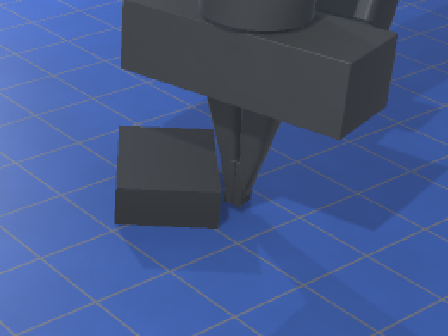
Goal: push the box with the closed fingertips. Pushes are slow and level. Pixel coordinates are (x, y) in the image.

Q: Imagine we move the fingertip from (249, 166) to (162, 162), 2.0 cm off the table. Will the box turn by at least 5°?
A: No
